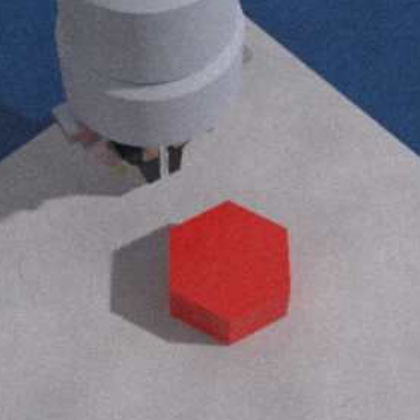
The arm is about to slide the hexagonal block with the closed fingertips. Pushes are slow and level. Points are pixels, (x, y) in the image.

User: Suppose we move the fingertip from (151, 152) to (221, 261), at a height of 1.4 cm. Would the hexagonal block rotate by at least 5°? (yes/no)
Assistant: no
